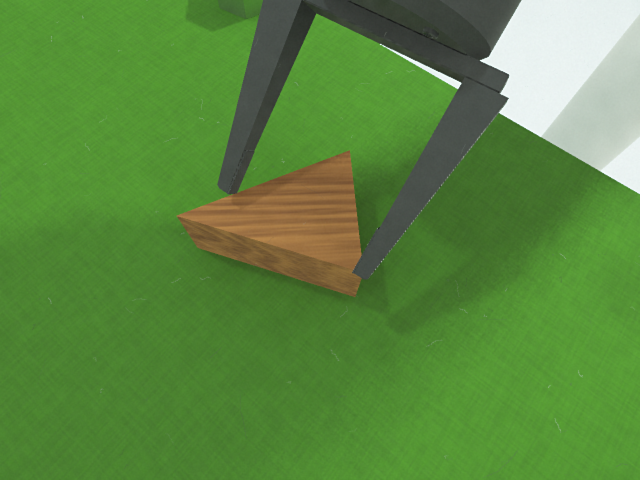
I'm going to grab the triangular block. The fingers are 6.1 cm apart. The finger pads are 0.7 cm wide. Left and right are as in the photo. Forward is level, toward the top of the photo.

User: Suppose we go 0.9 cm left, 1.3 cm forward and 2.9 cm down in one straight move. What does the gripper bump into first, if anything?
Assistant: The triangular block
